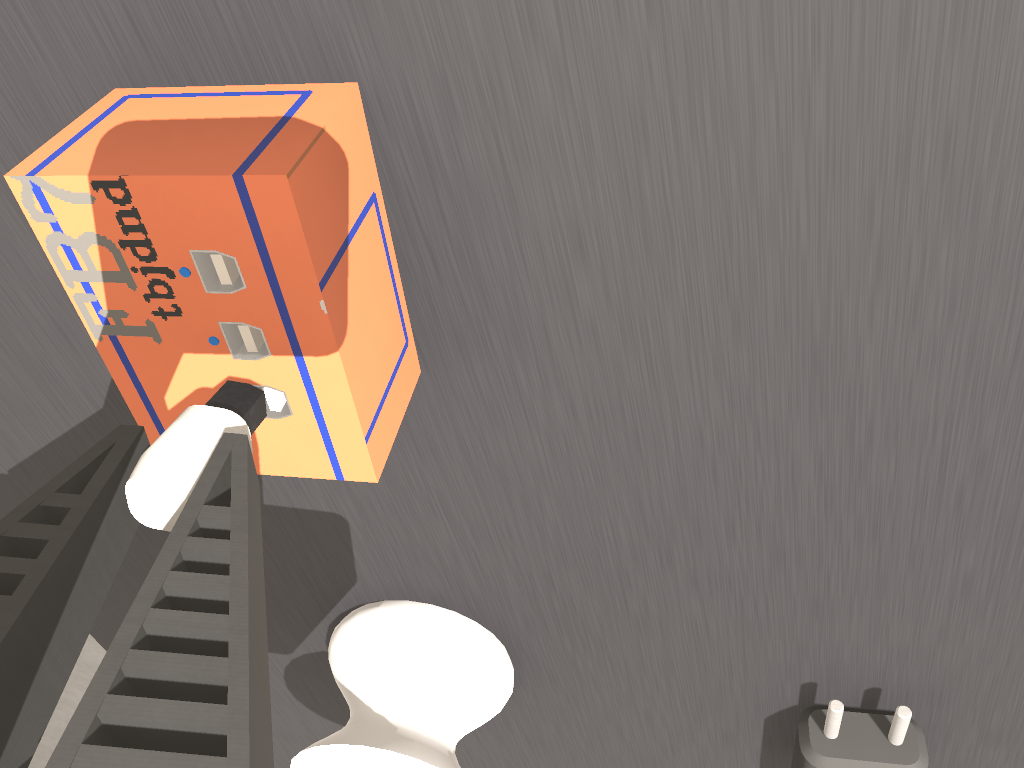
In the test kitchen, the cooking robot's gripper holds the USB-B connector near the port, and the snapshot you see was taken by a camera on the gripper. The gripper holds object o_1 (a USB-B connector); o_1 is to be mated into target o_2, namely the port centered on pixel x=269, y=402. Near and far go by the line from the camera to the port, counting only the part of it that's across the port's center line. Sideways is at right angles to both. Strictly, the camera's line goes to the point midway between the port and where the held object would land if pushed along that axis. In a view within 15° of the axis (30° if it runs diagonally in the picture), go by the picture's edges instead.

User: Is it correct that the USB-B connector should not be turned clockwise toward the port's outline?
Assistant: Yes
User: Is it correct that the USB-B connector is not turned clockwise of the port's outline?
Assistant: No
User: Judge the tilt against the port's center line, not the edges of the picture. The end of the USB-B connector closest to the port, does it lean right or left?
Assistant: It leans right.
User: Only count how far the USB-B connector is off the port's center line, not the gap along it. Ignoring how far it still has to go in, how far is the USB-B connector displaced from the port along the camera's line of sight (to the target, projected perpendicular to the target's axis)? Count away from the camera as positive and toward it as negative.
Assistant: -4.2 mm
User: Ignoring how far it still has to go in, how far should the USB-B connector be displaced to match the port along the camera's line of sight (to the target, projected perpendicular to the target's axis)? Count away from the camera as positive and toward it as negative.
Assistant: +4.2 mm
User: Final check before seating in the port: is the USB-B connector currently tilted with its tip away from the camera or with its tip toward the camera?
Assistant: It is tilted with its tip 9° away from the camera.
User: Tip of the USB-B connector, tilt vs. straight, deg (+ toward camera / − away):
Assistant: -9°
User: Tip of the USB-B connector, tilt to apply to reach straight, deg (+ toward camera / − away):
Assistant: 9°
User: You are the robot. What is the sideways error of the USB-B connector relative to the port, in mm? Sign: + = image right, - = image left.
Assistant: -3.8 mm
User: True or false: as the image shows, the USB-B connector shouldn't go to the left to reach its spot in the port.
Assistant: True
